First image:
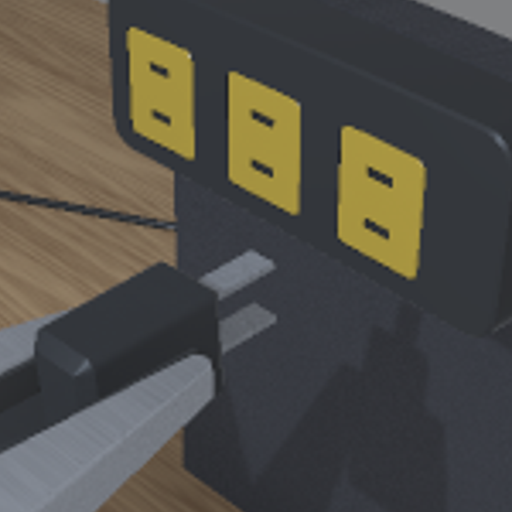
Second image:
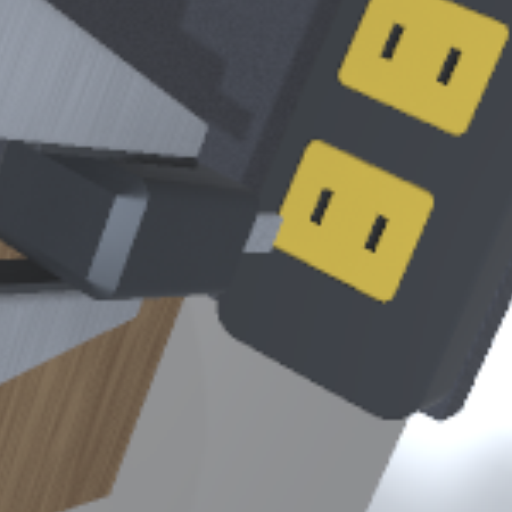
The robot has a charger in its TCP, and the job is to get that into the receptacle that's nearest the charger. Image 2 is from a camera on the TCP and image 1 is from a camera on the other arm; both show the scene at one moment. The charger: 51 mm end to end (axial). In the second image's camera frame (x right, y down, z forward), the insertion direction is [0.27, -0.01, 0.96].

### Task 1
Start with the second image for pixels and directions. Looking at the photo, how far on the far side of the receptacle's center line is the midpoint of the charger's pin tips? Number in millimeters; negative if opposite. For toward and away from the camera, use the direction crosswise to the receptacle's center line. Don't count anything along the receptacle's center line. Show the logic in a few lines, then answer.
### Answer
The second image: leading end at x=244, y=217, receptacle at x=348, y=219
The first image: leading end at x=265, y=285, receptacle at x=378, y=203
Let g be the gap along the axis, d the offset away from the second image's camera, and s the offset downward in the second image
s ≈ 0.2 mm
In the second image it looks 17.5 mm out along the axis: 0.38 g + 0.92 d = 17.5
In the first image it looks 27.1 mm out along the axis: 0.76 g + 0.21 d - 0.62 s = 27.1
Solving: g = 34.5 mm, d = 4.8 mm
Answer: 4.8
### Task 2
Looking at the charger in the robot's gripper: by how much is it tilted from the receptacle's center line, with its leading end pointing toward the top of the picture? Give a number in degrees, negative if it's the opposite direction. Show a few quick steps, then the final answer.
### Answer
Leading end at x=244, y=217
50 mm back along its center line: x=51, y=206
If it were straight, that would be at x=64, y=213
The difference has a component of 6.7 px toward the top of the picture
At about 7.85 px/mm, that's 6.7 / 7.85 = 0.9 mm
Its rear end leans asin(0.9 / 50) = 1° that way, so its leading end points toward the bottom of the picture
Answer: -1
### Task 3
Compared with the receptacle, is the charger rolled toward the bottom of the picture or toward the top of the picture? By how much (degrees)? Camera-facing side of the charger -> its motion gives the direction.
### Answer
1° up
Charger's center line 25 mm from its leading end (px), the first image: x=168, y=341
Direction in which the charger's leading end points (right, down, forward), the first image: [0.75, -0.52, 0.42]
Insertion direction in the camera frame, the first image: [0.75, -0.48, 0.45]
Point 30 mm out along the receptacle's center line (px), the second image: x=281, y=217
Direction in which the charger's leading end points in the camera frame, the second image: [0.31, 0.01, 0.95]
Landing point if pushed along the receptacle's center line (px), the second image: x=326, y=220
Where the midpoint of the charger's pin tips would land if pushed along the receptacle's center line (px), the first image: x=384, y=224
